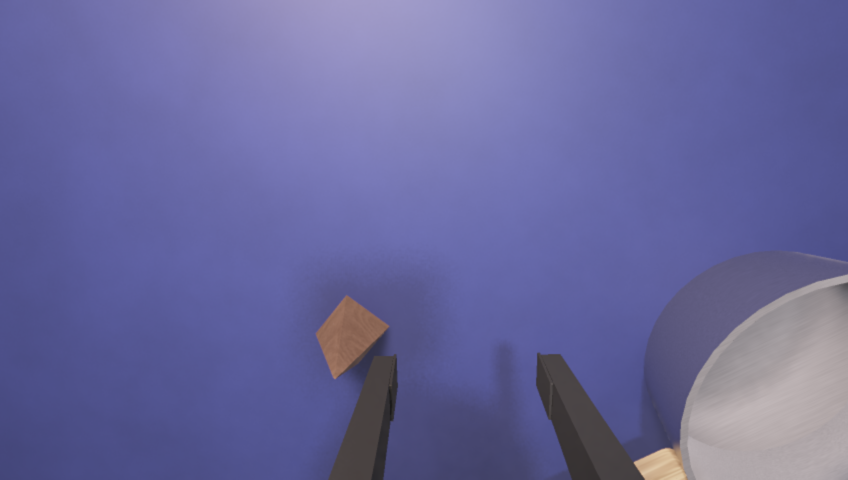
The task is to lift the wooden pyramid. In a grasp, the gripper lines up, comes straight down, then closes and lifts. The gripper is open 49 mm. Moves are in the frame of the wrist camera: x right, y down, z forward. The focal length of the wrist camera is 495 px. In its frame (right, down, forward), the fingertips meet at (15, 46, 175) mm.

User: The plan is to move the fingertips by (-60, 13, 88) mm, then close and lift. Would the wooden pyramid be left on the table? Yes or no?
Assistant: No

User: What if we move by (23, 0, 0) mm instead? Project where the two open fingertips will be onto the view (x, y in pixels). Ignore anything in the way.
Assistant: (461, 370) and (601, 368)

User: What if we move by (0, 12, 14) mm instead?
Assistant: (399, 392) and (528, 391)

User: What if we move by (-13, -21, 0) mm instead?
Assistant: (359, 311) and (498, 310)

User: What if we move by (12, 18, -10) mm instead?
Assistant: (430, 430) and (577, 429)
